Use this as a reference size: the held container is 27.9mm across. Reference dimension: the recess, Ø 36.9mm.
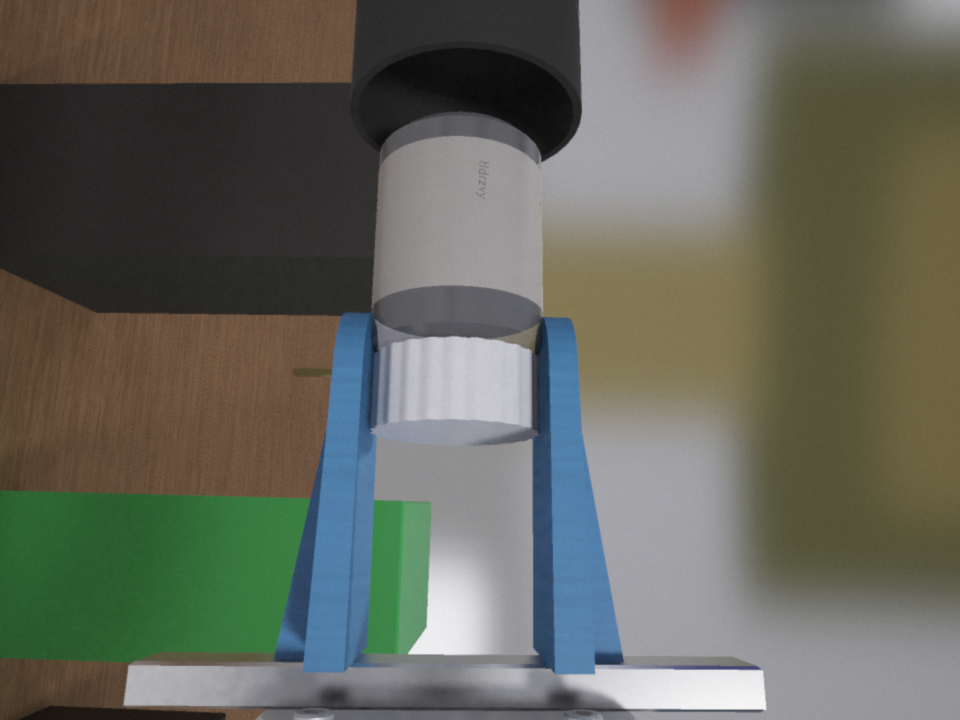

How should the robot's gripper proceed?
It's lined up and straight, so push it straight in.
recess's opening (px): (466, 119)
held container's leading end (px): (460, 151)
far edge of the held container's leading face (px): (460, 185)
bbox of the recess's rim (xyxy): [358, 48, 573, 173]
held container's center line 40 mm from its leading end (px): (456, 373)
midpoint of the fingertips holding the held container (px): (457, 321)
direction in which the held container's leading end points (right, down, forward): [0.01, -0.97, 0.26]
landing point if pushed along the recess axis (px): (461, 128)
